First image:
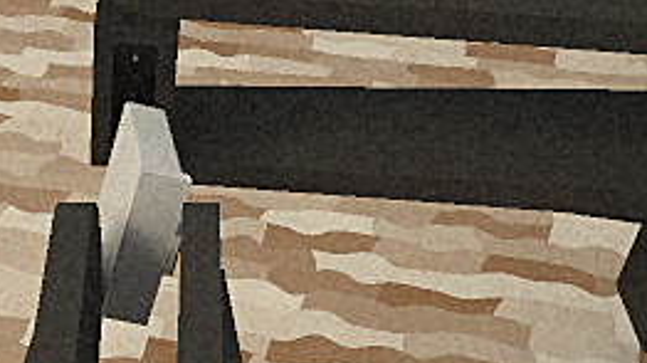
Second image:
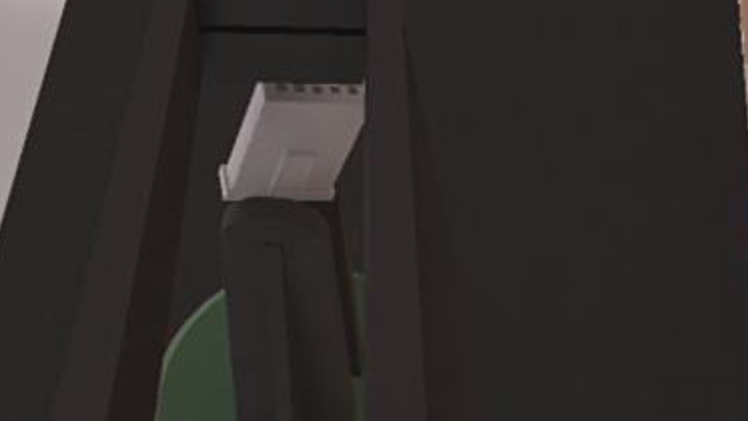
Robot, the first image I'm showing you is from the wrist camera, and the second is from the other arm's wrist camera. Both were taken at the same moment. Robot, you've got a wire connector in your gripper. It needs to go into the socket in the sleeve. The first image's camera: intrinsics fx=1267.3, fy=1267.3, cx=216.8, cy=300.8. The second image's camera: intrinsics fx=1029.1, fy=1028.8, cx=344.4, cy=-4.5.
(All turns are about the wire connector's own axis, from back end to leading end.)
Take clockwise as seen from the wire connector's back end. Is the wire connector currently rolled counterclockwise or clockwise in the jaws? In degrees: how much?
17° clockwise
